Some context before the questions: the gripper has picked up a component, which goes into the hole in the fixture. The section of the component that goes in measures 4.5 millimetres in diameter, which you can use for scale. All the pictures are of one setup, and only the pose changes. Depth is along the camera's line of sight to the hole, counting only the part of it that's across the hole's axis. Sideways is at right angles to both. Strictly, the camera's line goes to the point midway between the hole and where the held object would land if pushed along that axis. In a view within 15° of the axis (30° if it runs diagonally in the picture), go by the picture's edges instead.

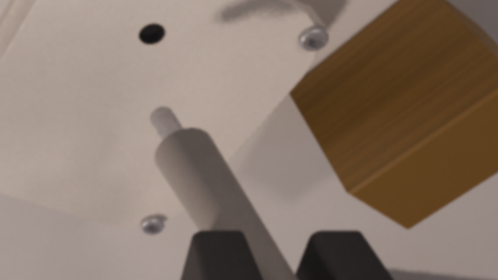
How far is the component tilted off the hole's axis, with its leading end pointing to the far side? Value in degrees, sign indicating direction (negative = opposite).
1

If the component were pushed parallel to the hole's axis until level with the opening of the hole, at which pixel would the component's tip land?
[136, 48]

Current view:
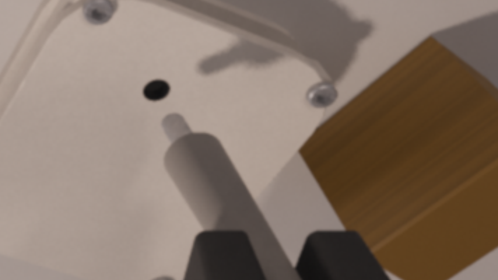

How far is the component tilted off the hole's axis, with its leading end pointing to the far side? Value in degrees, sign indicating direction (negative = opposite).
1

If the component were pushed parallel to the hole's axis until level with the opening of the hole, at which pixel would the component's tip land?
[157, 85]

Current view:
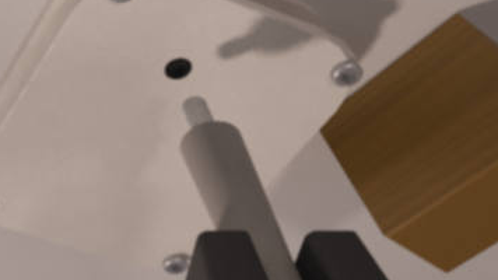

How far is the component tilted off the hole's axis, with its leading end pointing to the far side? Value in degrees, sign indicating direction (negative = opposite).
0

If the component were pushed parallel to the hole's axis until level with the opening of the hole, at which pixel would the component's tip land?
[178, 68]

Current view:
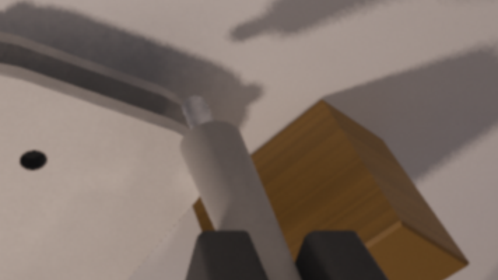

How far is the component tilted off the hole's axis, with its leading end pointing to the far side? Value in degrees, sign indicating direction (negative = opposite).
0

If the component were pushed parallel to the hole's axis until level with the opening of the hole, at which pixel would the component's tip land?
[193, 103]
